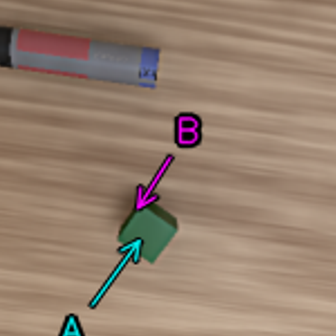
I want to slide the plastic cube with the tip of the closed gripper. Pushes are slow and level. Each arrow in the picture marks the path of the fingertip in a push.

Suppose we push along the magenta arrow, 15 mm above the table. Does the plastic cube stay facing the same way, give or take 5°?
No

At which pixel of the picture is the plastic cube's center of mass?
(147, 229)

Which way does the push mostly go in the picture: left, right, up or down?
down

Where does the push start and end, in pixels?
From (170, 157) to (138, 207)
